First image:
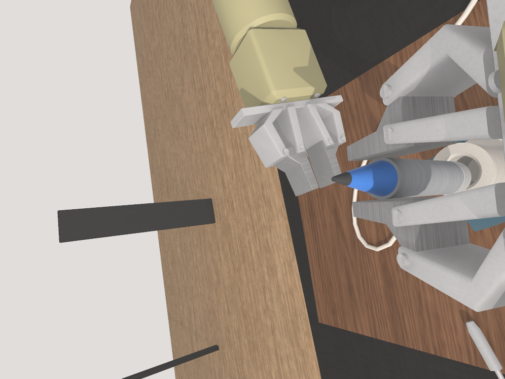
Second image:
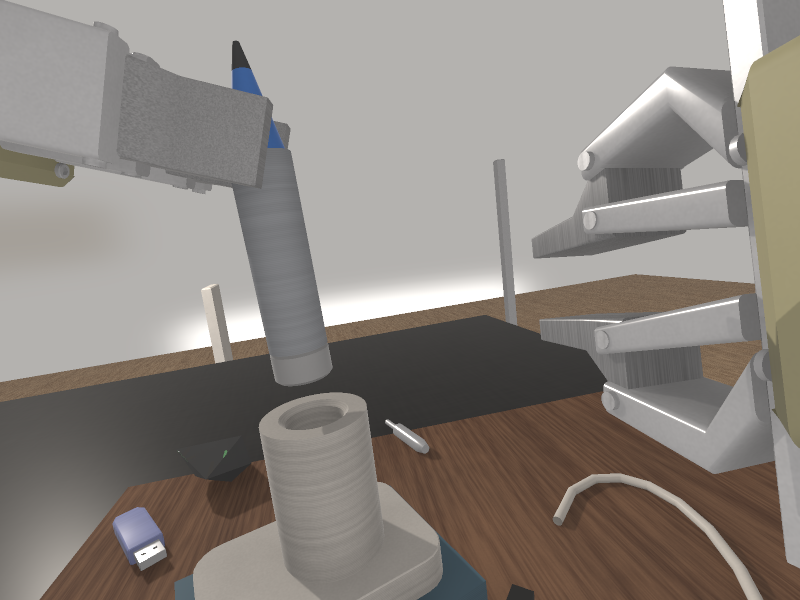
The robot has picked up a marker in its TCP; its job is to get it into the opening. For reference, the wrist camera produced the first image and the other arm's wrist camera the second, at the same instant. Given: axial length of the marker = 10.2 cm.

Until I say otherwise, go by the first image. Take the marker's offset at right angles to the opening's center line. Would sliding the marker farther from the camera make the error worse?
No
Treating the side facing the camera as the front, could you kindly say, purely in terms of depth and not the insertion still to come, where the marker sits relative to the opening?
In front of it
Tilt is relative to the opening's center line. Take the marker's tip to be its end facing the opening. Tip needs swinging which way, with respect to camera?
Toward the camera.
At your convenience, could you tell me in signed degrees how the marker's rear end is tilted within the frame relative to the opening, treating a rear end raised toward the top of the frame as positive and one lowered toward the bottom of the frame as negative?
+2°
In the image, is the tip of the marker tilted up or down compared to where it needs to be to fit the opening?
down
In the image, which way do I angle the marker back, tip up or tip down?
Tip up
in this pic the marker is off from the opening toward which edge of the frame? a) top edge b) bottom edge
b
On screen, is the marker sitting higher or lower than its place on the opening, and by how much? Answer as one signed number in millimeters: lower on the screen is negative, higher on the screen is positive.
-3 mm
